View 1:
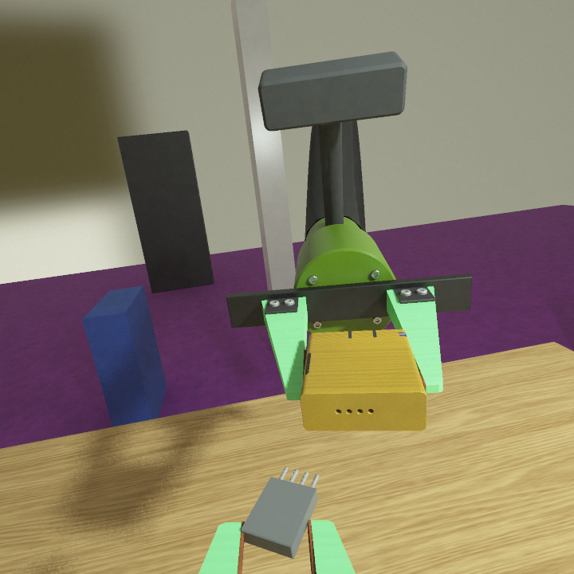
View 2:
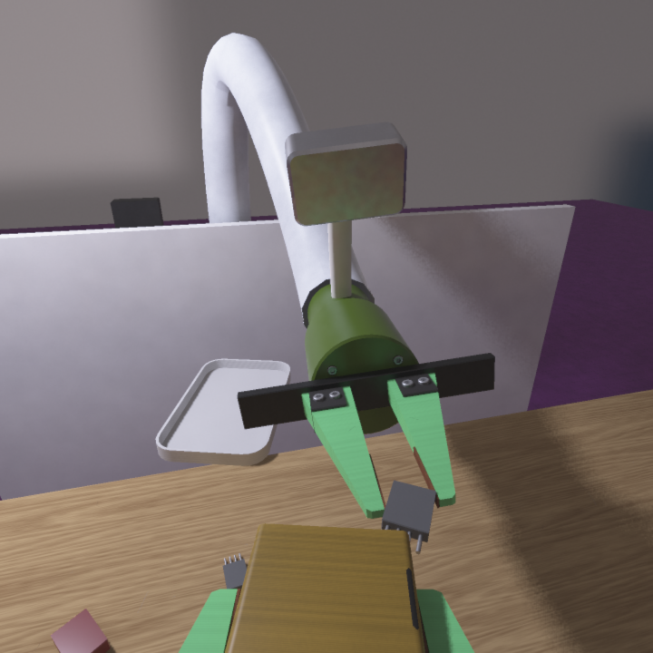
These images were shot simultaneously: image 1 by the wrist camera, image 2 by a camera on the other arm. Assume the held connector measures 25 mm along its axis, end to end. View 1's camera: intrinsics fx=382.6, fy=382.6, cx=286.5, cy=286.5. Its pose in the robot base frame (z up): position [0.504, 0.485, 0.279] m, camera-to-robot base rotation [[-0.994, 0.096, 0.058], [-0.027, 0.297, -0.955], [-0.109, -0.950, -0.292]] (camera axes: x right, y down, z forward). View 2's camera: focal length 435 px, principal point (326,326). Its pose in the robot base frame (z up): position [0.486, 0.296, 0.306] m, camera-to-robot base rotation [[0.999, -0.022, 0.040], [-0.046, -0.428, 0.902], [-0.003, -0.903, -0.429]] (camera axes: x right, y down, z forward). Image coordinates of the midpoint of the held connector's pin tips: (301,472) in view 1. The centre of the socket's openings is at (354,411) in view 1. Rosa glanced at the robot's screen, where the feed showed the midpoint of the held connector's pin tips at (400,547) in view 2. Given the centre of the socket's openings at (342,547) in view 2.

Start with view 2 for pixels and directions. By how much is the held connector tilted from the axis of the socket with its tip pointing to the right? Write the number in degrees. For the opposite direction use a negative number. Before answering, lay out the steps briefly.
Tip at (400,547)
20 mm back along its center line: (411,500)
If it were straight, that would be at (395,499)
The difference has a component of 16.2 px to the right
At about 2.91 px/mm, that's 16.2 / 2.91 = 5.6 mm
Its tail end leans asin(5.6 / 20) = 16° that way, so its tip points to the left
Answer: -16
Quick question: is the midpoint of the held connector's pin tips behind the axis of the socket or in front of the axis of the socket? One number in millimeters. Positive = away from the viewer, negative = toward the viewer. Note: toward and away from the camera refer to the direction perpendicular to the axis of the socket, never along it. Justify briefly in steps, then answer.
View 2: tip at (400,547), socket at (342,547)
View 1: tip at (301,472), socket at (354,411)
Let g be the gap along the axis, d the offset away from view 2's camera, and s the offset to the right in view 2
s ≈ 16.6 mm
In view 2 it looks 1.1 mm out along the axis: 0.75 g - 0.66 d + 0.06 s = 1.1
In view 1 it looks 18.3 mm out along the axis: 0.64 g + 0.77 d - 0.04 s = 18.3
Solving: g = 12.6 mm, d = 14.2 mm
Answer: 14.2
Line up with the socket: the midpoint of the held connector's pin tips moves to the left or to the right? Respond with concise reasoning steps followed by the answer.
Tip at (400,547), socket at (342,547)
Gap along the axis ≈ 12.8 mm
Pushed straight in, it lands at (404,585)
Its miss has a component of 60.9 px to the right
Scale that way ≈ 3.66 px/mm
Offset = 60.9 / 3.66 = 16.6 mm
Answer: left
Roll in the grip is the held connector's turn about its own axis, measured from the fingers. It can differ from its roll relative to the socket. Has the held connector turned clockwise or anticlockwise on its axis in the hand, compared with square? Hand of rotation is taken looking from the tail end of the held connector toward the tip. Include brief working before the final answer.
Across its tip, its midline runs from (381,541) to (419,553)
Square in the fingers, that would run from (381,543) to (419,551)
So it's rolled about 8° anticlockwise
Answer: anticlockwise
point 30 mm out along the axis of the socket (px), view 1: (358,490)
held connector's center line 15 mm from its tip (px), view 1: (282,511)
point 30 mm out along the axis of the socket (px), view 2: (345,472)
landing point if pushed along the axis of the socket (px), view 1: (305,442)
